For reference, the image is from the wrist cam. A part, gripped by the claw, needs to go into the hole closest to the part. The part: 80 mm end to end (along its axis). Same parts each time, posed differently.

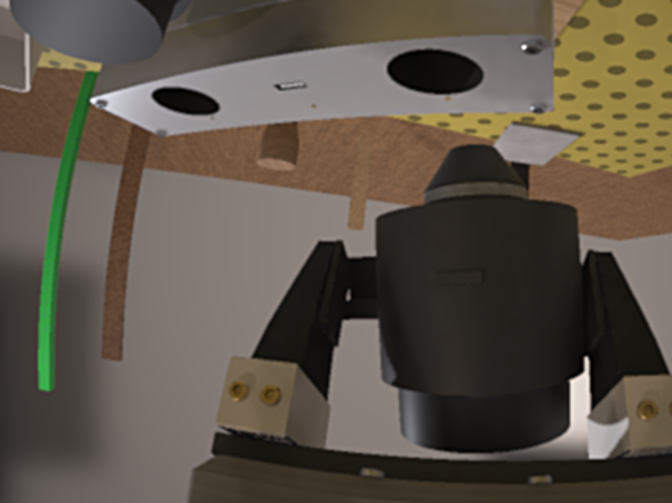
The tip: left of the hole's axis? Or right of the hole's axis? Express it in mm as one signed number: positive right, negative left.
13
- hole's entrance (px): [435, 73]

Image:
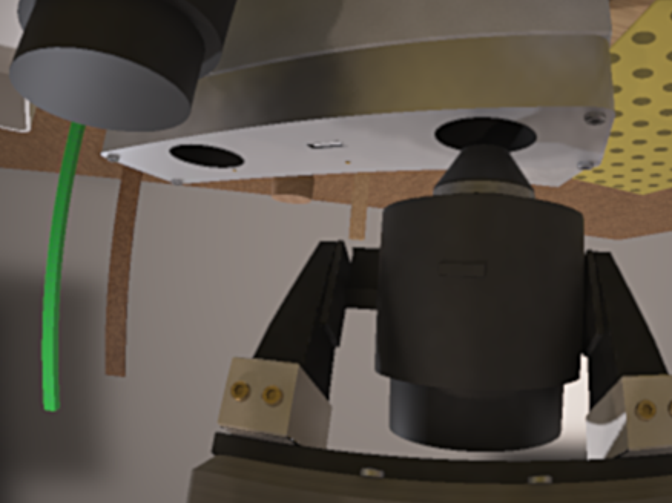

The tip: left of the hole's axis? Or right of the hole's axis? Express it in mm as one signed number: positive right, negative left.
0
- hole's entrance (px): [485, 137]

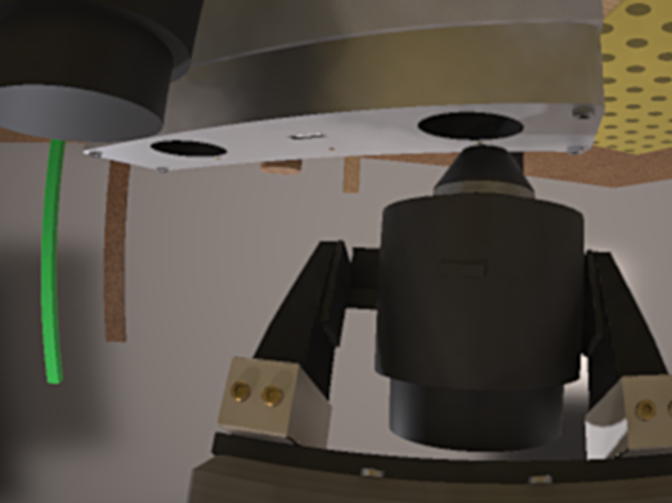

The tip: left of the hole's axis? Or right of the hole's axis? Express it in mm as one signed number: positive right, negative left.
4
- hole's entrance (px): [470, 127]

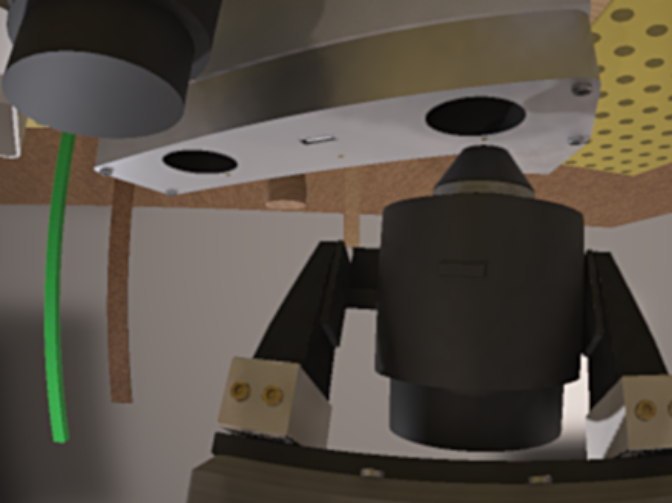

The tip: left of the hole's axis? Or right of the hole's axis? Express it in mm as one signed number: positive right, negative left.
2
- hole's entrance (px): [475, 118]

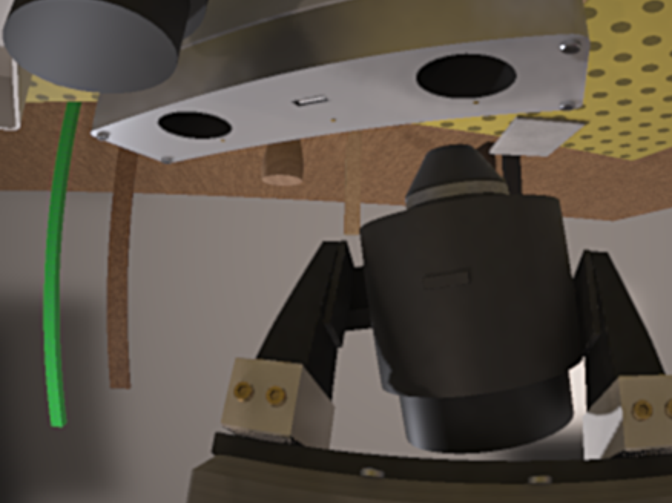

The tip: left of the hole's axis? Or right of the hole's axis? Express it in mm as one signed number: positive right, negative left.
-5
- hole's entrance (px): [466, 78]

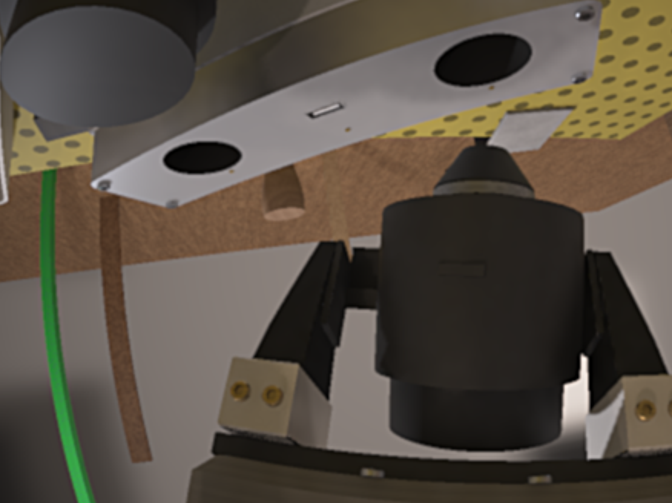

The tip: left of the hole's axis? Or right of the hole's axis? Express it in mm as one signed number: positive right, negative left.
-6
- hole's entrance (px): [483, 62]
